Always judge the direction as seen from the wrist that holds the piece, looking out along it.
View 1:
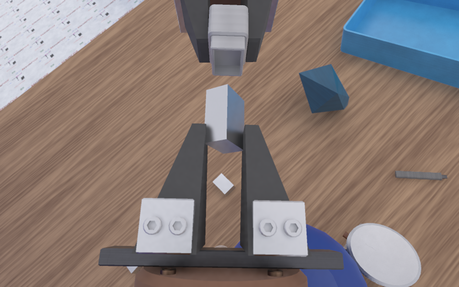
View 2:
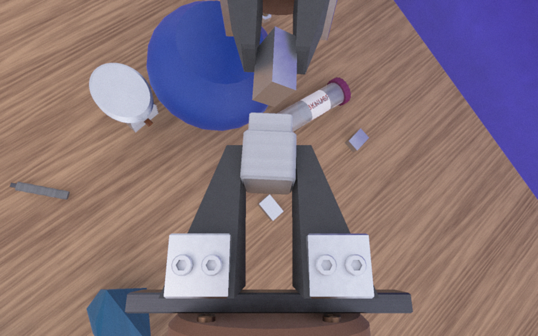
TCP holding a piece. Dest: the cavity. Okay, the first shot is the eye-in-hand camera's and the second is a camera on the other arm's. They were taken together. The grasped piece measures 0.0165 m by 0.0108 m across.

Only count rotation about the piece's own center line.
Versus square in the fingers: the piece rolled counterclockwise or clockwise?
Counterclockwise

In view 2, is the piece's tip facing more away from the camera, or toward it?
Toward

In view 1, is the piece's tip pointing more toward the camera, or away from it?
Away
